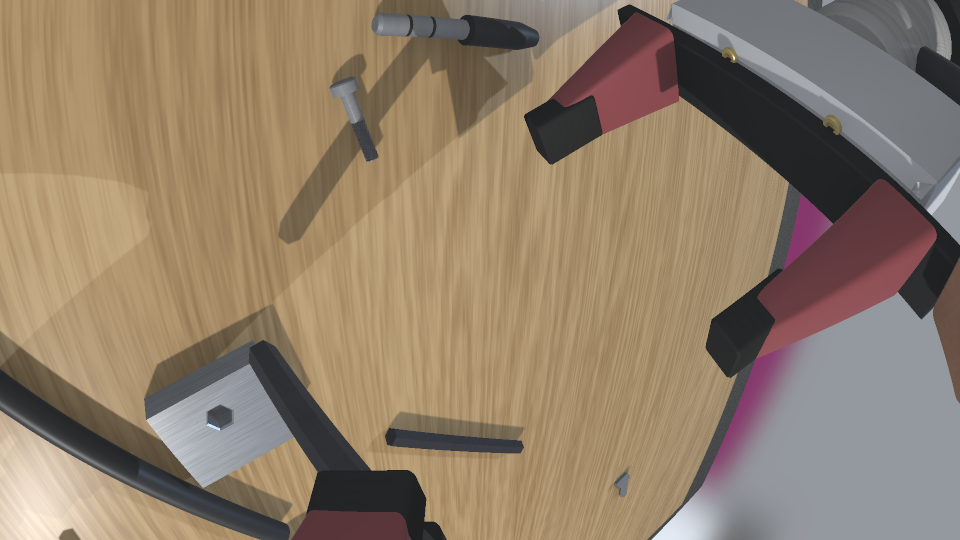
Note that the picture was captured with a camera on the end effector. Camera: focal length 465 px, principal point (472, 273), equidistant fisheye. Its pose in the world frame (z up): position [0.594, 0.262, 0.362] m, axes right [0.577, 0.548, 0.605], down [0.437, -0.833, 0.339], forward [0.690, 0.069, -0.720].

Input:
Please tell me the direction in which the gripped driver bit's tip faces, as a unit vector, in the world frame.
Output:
[-0.03, -0.04, -1.00]
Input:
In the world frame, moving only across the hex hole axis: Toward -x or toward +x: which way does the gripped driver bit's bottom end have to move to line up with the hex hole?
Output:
+x
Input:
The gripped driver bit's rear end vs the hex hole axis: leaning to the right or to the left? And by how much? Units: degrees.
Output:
right, 3 degrees
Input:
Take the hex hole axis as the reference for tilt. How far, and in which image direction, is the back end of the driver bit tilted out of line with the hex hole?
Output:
3° to the right
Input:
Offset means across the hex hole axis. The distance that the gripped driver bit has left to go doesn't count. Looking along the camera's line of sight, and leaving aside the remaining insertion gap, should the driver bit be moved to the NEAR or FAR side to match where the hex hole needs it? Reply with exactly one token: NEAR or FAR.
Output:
FAR
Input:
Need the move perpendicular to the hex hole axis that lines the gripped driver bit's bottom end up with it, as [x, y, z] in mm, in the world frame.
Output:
[4.4, -28.1, 0.0]
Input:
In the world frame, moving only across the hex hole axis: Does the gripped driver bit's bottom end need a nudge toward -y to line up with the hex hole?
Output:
yes
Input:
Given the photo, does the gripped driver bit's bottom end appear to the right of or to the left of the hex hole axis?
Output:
right
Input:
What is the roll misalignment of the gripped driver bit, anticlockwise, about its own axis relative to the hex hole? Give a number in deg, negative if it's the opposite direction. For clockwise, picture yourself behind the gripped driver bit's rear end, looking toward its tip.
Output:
0
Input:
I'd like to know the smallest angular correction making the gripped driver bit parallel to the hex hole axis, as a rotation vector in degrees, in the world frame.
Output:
[2, -2, 0]
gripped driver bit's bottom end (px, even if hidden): (261, 353)
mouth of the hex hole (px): (220, 417)
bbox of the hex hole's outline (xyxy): [208, 406, 232, 428]
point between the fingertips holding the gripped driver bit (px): (387, 510)
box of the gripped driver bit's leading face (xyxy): [250, 341, 272, 364]
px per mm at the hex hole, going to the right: 3.3
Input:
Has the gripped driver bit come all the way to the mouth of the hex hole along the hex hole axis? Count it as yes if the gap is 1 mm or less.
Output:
no
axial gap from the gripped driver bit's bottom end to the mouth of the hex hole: 11.6 mm
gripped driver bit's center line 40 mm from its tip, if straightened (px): (319, 457)
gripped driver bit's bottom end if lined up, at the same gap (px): (228, 442)
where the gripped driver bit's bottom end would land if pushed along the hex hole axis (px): (251, 332)
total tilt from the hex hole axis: 3 degrees
